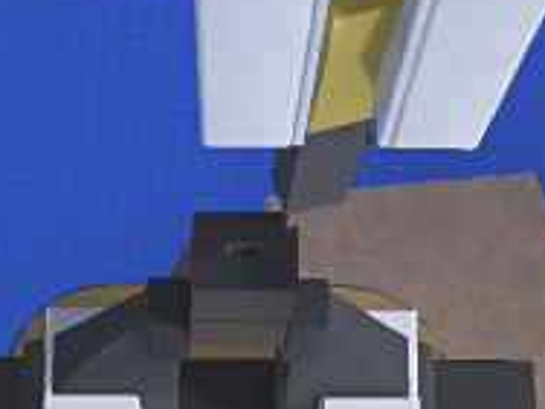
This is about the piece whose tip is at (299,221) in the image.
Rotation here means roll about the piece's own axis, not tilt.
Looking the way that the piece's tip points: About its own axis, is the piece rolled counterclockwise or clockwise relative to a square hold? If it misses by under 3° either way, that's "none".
Counterclockwise
